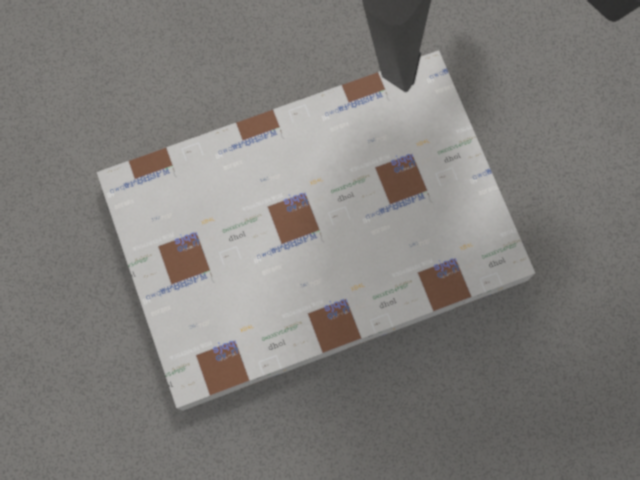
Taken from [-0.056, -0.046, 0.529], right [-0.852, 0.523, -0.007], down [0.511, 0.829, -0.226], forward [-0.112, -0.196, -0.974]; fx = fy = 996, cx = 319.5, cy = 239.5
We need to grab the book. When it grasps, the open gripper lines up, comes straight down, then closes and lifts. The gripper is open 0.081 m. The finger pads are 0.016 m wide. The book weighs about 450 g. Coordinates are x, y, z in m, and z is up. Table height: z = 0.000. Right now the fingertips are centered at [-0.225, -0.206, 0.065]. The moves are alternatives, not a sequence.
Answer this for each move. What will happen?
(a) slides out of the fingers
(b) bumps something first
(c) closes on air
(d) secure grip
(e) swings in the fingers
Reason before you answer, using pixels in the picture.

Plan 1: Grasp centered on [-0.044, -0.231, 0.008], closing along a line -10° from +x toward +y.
Open fingertips: [60, 212] and [201, 160]
Their height above the table: 0.008 m
Way in: a finger hits the book at [196, 138].
Answer: b

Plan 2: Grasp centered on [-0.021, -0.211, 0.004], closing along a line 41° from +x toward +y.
Open fingertips: [87, 310] and [137, 171]
Their height above the table: 0.004 m
Way in: a finger hits the book at [130, 160].
Answer: b
